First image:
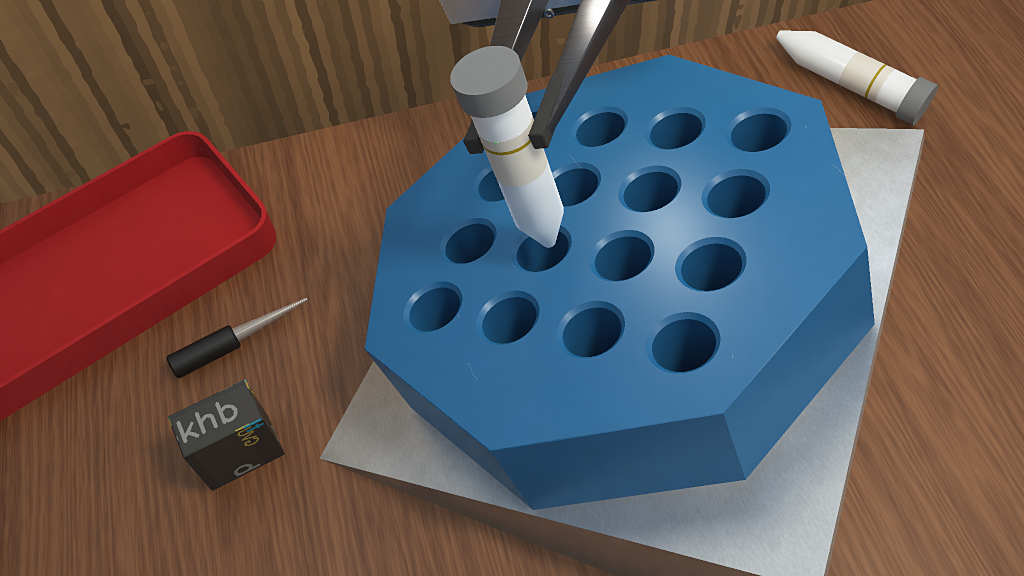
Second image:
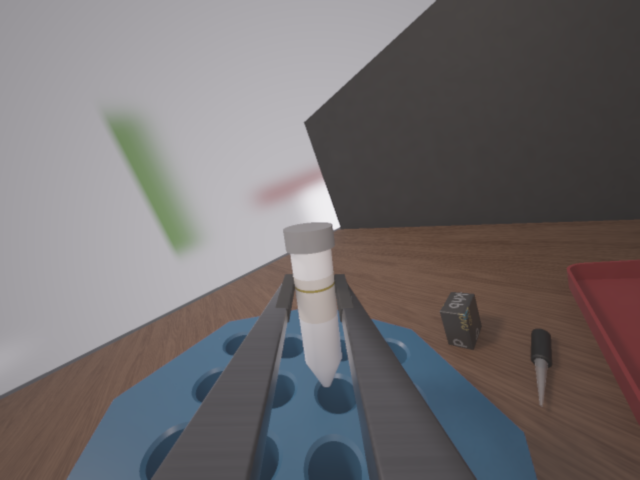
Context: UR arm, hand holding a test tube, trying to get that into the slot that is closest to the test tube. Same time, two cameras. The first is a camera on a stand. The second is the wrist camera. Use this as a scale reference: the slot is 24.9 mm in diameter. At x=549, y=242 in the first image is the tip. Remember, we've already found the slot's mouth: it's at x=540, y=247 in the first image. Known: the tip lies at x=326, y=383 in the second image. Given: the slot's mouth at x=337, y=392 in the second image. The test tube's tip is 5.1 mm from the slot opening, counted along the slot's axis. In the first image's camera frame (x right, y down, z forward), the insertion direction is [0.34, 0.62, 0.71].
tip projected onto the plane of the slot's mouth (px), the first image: x=553, y=250
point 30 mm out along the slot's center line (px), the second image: x=337, y=351
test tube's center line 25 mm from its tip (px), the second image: x=322, y=348
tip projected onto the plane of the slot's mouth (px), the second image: x=326, y=390
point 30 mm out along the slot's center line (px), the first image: x=518, y=202
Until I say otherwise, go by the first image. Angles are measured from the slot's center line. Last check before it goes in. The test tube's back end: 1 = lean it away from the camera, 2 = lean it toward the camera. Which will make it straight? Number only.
1
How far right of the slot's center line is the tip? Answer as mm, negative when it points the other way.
4
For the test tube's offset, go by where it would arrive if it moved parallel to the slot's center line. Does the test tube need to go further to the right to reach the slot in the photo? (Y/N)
N
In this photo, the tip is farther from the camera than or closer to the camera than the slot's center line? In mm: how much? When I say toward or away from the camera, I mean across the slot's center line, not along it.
5 mm closer
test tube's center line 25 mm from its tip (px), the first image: x=535, y=205
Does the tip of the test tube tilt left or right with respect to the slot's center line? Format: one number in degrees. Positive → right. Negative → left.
-3
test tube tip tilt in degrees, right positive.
-3
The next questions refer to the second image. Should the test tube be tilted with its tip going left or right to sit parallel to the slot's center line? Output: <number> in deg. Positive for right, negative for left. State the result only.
-5
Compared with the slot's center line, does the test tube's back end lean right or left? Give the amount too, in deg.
5° left
